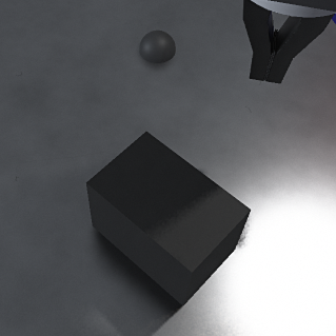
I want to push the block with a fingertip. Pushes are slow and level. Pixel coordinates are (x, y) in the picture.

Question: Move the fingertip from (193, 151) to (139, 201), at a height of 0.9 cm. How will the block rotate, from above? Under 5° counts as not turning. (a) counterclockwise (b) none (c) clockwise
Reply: a
